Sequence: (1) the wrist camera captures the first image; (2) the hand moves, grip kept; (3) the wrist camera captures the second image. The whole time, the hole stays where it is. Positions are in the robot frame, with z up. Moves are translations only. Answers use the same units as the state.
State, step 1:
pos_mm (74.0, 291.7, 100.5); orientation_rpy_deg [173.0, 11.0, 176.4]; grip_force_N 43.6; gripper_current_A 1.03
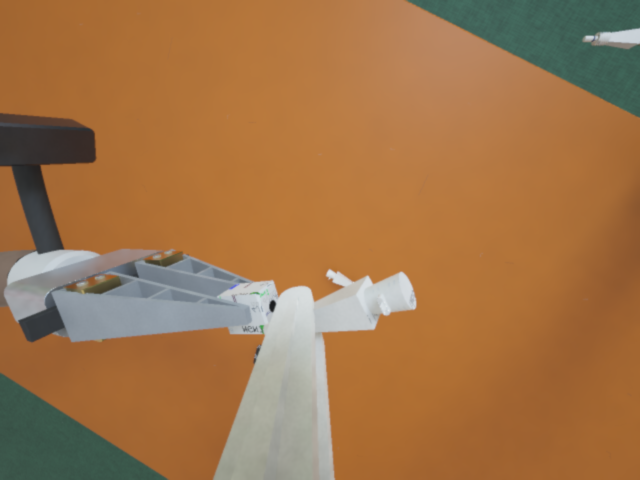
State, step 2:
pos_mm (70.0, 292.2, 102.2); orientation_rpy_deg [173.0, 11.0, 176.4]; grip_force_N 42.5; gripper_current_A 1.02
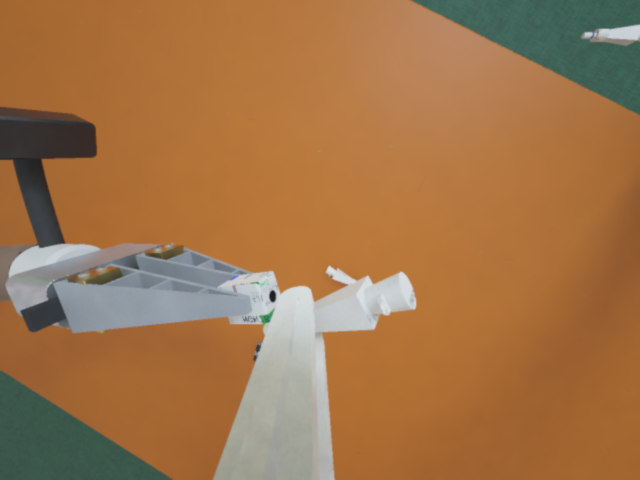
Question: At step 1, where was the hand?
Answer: (74.0, 291.7, 100.5)
